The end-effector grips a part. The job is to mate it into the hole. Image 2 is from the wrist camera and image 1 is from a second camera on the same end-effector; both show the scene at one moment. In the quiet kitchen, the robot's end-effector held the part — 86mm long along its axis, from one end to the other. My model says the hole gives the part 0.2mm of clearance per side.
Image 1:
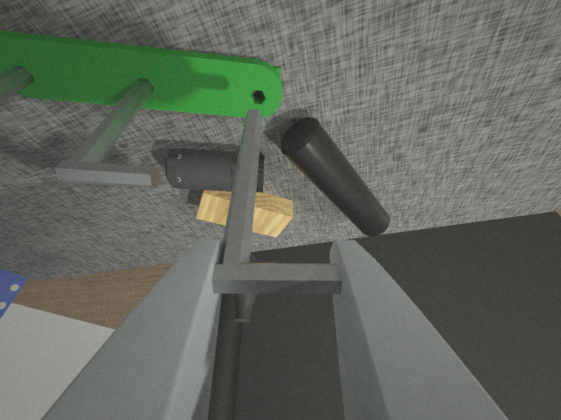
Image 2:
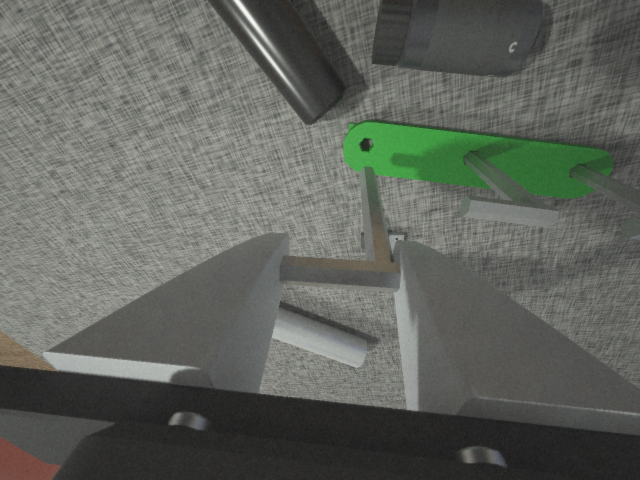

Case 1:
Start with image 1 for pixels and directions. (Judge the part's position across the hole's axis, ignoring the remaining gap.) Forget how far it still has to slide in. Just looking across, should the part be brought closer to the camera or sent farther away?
farther away
